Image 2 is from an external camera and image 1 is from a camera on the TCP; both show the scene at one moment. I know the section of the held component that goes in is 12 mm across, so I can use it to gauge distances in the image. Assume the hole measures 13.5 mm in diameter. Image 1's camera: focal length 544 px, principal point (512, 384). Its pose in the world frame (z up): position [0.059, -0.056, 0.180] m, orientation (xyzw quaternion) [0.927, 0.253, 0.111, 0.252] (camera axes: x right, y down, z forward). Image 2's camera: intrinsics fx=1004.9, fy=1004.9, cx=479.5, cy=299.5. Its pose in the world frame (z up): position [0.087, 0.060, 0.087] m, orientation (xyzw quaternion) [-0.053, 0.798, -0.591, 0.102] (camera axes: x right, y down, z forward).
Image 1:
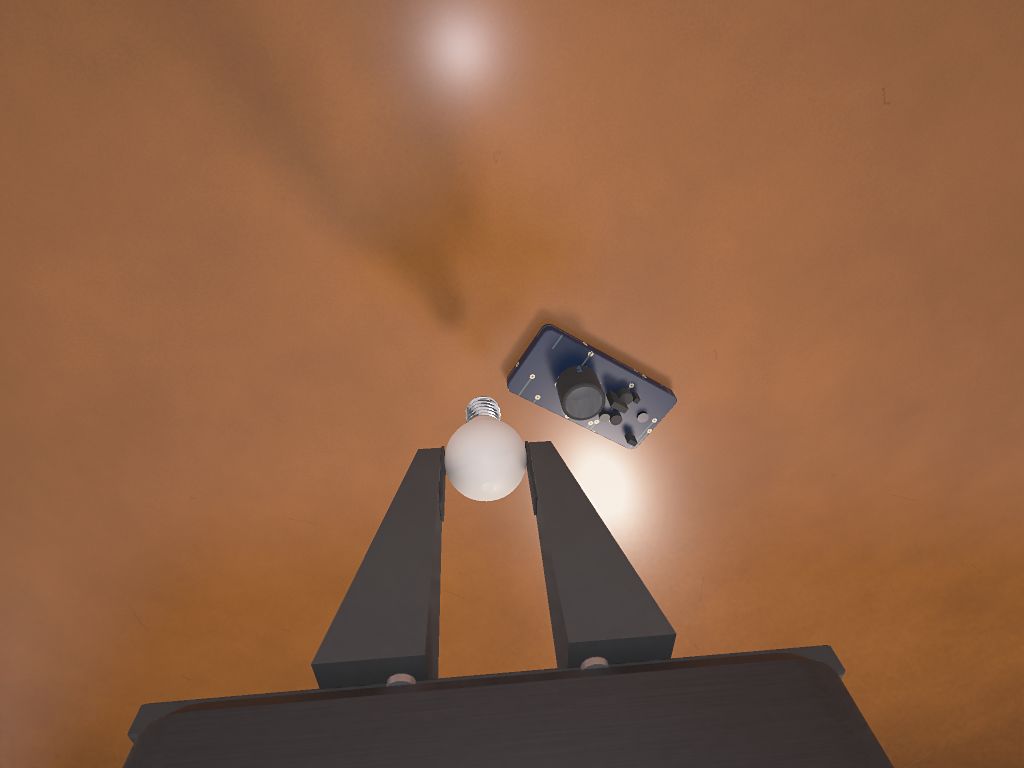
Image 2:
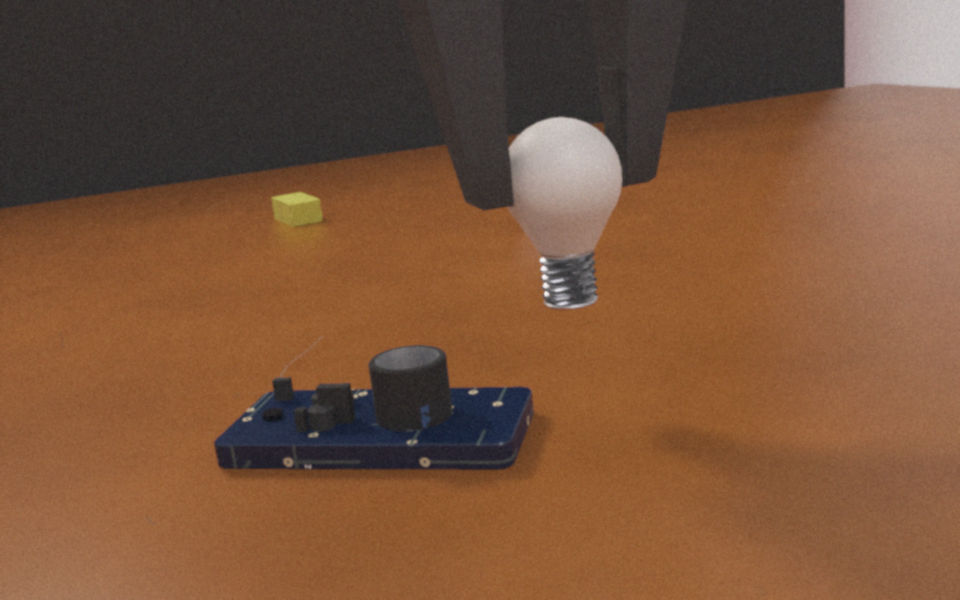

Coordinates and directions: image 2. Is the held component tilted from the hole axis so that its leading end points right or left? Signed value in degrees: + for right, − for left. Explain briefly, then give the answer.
Leading end at (570, 302)
30 mm back along its center line: (559, 164)
If it were straight, that would be at (559, 164)
The difference has a component of 0.0 px right
At about 4.84 px/mm, that's 0.0 / 4.84 = 0.0 mm
Its rear end leans asin(0.0 / 30) = 0° that way
Final answer: 0
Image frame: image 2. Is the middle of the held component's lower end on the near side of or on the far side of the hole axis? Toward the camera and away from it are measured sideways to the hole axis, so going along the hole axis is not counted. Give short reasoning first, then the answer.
Image 2: leading end at (570, 302), hole at (407, 357)
Image 1: leading end at (482, 409), hole at (583, 402)
Let g be the gap along the axis, d the offset away from image 2's camera, and s the offset to the right in image 2
s ≈ 35.6 mm
In image 2 it looks 7.1 mm out along the axis: 0.95 g + 0.32 d - 0.03 s = 7.1
In image 1 it looks -33.6 mm across the axis (right is positive): -0.62 d - 0.79 s = -33.6
Solving: g = 5.6 mm, d = 8.8 mm
Final answer: Far side
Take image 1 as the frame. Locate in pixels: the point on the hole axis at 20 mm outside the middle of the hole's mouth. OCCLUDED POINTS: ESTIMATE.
(595, 436)
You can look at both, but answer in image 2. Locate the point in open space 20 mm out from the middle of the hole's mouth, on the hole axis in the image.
(395, 264)
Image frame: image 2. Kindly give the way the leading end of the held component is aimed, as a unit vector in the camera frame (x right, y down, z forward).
[0.10, 0.95, 0.28]
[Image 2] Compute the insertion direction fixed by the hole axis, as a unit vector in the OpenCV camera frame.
[0.10, 0.95, 0.28]
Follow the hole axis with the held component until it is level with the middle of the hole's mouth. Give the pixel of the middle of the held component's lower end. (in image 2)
(572, 326)
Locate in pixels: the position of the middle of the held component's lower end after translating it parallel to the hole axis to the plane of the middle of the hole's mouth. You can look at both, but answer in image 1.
(482, 400)
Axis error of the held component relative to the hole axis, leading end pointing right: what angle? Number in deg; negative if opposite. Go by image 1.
0
